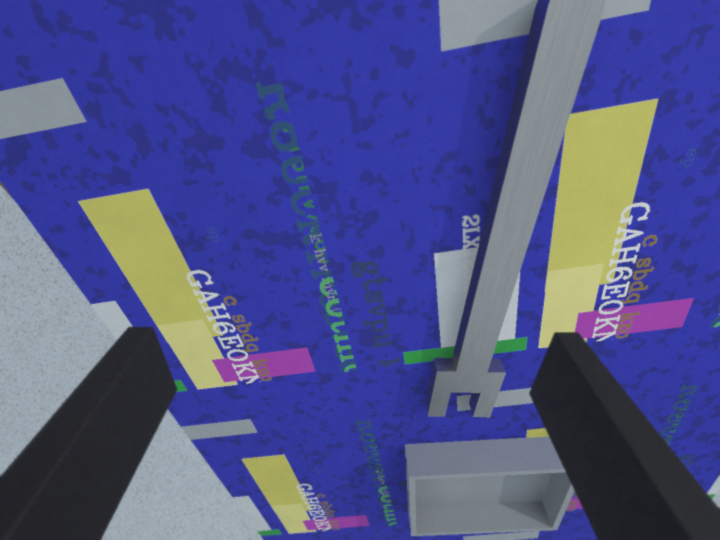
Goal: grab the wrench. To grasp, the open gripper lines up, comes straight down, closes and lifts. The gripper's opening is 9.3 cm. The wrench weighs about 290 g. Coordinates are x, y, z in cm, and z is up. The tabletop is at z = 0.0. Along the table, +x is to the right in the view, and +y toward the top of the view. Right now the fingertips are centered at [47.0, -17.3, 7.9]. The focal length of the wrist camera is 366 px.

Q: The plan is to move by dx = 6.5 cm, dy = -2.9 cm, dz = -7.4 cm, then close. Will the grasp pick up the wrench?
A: Yes.
